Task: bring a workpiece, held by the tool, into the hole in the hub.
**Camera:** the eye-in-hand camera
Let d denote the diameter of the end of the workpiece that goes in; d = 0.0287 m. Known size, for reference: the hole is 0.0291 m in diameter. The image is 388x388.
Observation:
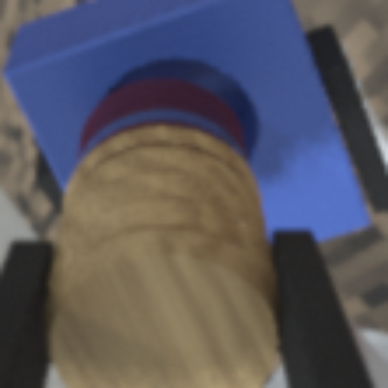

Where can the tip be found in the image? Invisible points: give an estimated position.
(162, 147)
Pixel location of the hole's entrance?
(176, 133)
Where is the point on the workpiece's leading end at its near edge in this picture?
(160, 78)
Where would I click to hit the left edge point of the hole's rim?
(95, 135)
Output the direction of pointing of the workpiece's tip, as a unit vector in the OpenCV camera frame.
[-0.02, -0.39, 0.92]
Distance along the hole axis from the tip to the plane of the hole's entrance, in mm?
4.3 mm
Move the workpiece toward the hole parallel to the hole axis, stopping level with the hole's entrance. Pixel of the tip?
(162, 134)
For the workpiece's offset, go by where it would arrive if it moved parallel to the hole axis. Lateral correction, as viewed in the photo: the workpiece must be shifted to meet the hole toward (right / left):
Right
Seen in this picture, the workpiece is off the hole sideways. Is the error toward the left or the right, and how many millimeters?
Toward the left, 2.6 mm
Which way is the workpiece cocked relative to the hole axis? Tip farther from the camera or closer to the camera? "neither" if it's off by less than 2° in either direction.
neither
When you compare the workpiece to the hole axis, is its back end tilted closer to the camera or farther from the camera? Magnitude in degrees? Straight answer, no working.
0°
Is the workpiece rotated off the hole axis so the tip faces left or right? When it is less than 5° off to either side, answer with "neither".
neither
